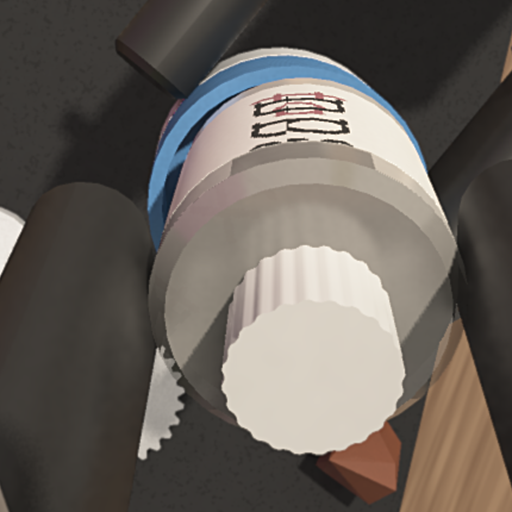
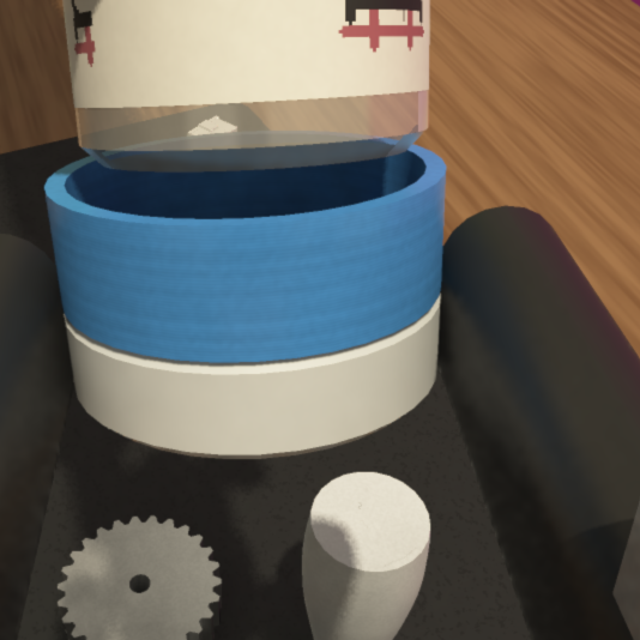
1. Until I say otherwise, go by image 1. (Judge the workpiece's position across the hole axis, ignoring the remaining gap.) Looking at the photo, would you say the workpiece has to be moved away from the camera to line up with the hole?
Yes
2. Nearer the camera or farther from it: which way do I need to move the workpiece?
Farther from it.
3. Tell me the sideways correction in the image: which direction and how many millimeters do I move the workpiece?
Left, 2.3 mm
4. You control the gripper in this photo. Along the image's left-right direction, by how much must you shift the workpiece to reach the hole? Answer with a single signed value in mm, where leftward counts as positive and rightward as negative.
+2.3 mm
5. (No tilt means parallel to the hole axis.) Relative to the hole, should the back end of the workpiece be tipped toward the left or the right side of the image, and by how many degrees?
Toward the right side, 6.5 degrees
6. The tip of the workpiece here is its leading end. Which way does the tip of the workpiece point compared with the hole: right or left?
Right
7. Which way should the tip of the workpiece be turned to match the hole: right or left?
Left
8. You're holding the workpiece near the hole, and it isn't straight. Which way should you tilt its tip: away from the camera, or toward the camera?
away
